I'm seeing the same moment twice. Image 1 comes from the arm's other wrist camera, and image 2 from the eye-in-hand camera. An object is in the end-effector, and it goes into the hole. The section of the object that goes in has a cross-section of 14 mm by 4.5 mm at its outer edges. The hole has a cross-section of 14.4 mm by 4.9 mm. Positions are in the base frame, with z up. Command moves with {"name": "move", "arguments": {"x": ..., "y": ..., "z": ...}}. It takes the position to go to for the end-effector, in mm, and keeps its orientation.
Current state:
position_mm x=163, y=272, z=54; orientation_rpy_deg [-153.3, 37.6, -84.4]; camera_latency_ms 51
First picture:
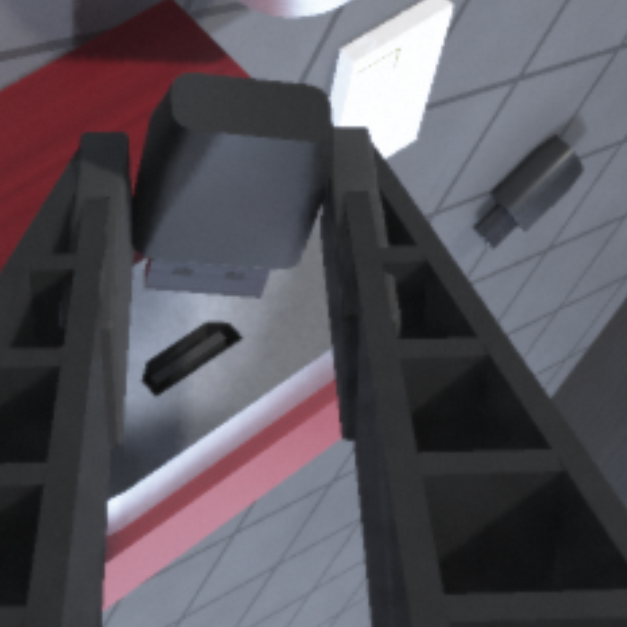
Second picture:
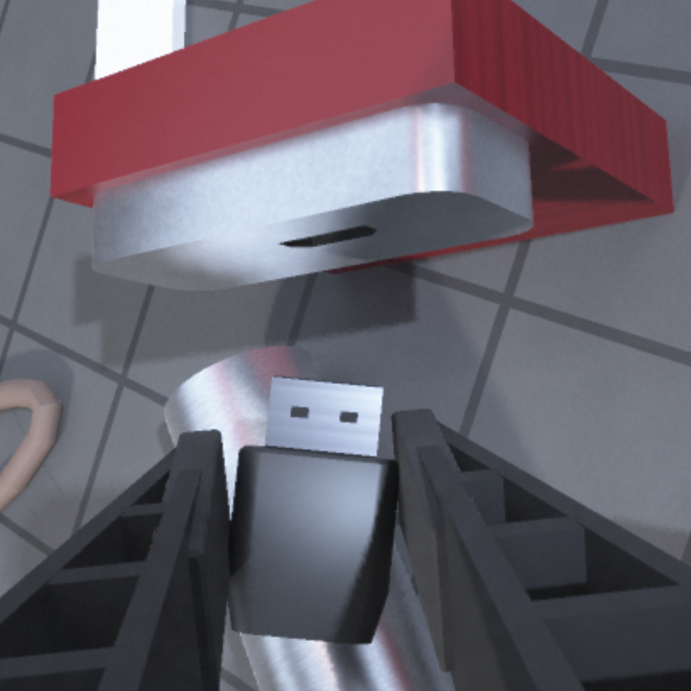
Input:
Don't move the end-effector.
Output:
{"name": "move", "arguments": {"x": 163, "y": 272, "z": 54}}
